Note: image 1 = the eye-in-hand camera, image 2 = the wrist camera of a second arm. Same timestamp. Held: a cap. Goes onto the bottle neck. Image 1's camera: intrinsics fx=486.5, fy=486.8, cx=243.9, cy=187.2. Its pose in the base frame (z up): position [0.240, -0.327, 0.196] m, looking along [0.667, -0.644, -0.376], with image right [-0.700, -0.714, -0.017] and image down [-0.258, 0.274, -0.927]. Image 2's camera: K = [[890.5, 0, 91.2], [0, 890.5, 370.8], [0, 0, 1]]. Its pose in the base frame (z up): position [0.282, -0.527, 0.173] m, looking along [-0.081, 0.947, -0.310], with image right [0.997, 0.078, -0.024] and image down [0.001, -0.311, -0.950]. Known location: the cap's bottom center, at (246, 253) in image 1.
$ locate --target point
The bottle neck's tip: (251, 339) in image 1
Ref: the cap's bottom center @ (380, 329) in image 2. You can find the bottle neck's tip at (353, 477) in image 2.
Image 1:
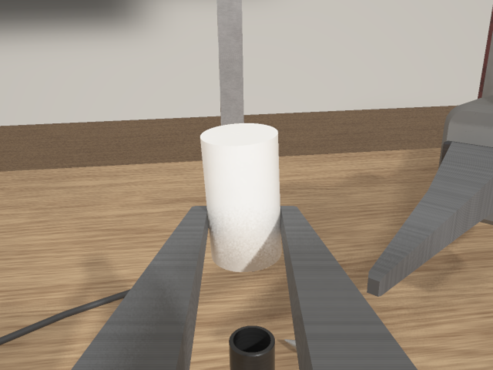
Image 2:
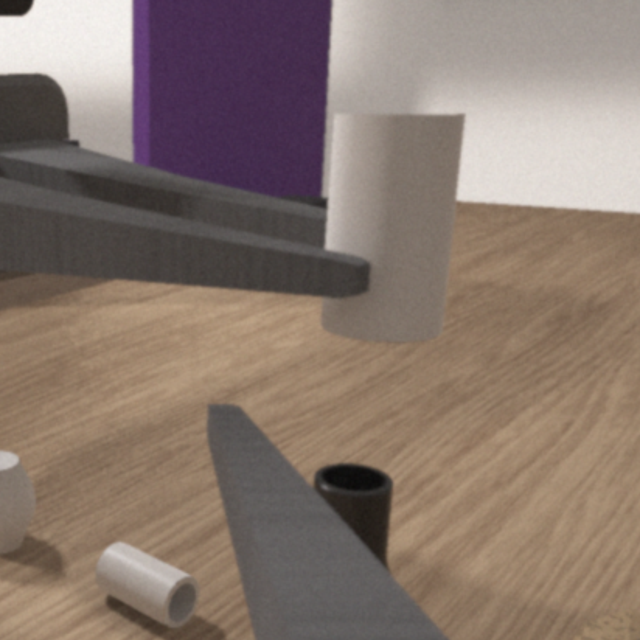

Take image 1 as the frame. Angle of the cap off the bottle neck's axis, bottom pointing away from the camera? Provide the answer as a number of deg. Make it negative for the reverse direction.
1

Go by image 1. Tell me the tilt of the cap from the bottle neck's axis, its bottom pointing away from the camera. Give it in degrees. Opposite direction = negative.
1

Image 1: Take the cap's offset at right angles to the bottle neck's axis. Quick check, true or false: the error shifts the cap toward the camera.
False

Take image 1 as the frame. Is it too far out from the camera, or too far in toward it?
Too far out from the camera, 2.0 mm.

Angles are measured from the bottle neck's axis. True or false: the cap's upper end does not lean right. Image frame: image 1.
true

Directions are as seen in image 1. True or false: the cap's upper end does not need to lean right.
false

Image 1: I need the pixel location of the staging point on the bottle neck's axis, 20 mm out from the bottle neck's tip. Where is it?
(251, 272)

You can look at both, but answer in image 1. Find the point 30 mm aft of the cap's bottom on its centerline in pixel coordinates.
(239, 134)

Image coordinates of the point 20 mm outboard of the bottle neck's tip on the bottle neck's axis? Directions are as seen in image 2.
(362, 354)

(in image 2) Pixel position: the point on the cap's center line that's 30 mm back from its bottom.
(398, 115)

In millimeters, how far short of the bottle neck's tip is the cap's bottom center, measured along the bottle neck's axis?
24.0 mm

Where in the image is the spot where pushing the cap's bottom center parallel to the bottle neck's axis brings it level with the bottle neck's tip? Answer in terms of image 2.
(368, 479)

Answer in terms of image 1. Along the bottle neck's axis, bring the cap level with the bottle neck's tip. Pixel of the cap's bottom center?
(247, 334)

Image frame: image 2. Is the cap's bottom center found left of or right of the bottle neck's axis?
Right

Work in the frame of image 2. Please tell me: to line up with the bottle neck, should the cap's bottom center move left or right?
Left

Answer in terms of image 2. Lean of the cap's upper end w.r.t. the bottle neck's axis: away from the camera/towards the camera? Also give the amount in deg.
Away, 2 degrees

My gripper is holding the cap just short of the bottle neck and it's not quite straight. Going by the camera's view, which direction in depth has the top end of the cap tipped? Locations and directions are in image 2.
Away from the camera
